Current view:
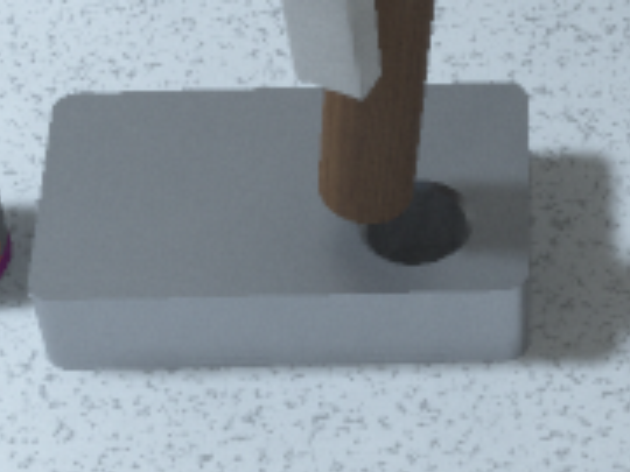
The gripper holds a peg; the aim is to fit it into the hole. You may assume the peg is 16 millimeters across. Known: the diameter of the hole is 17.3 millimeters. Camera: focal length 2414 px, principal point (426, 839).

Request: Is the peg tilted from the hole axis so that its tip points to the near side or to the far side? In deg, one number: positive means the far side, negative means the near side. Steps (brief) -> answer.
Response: If it were straight, the peg would be seen about 45° from end-on
It's seen about 42° from end-on
Its top leans 45 - 42 = 3° to the near side, so its tip points to the far side
Answer: 3
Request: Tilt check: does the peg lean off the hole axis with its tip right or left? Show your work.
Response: Tip at (365, 195)
30 mm back along its center line: (376, 62)
If it were straight, that would be at (351, 54)
The difference has a component of 24.9 px right
At about 6.39 px/mm, that's 24.9 / 6.39 = 3.9 mm
Its top leans asin(3.9 / 30) = 7° that way, so its tip points left
Answer: left
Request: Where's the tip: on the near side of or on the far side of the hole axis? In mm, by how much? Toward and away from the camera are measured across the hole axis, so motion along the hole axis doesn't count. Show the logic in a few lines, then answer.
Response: Tip at (365, 195), hole at (415, 222)
Gap along the axis ≈ 4.2 mm
Pushed straight in, it lands at (367, 213)
Its miss has a component of 12.9 px to the far side
Scale that way ≈ 4.34 px/mm
Offset = 12.9 / 4.34 = 3.0 mm
Answer: far side, 3.0 mm
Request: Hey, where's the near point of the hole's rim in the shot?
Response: (419, 260)
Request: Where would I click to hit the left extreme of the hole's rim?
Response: (364, 226)
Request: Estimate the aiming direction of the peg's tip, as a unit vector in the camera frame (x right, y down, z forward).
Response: [-0.08, 0.45, 0.89]
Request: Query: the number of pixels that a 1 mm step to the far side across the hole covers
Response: 4.4
